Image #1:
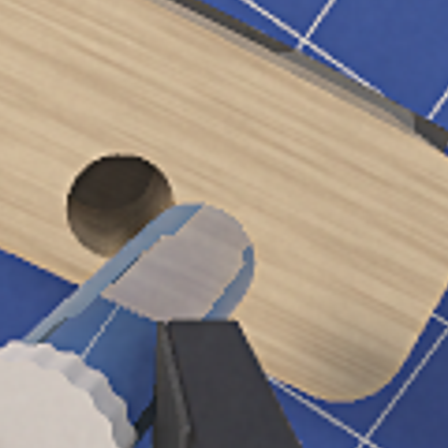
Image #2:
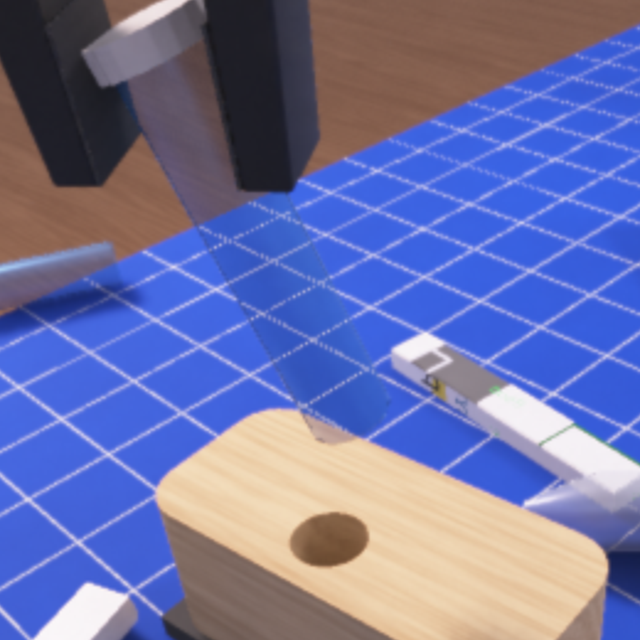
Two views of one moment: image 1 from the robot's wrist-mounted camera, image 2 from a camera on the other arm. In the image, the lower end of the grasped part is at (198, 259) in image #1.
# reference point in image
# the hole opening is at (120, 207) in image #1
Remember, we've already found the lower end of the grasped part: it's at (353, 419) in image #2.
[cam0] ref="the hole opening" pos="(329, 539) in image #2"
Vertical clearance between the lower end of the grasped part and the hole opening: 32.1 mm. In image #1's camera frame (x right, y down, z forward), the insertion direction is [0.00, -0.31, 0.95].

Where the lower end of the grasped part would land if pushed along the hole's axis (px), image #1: (173, 205)
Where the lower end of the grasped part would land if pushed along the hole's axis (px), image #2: (367, 541)

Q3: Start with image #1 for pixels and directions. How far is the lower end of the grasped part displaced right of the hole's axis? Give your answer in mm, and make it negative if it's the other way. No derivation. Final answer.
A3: 8.4

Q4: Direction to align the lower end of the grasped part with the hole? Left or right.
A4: Left
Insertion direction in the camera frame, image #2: [0.07, 0.74, 0.67]

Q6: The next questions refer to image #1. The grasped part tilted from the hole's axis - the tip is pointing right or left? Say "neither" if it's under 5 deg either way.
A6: Right

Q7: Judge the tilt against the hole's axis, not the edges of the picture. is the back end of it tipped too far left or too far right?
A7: left
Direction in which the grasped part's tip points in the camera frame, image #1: [0.34, -0.29, 0.90]
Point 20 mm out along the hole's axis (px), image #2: (318, 466)
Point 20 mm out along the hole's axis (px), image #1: (130, 239)
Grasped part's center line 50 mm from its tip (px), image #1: (97, 373)
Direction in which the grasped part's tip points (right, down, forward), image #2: [0.39, 0.73, 0.56]
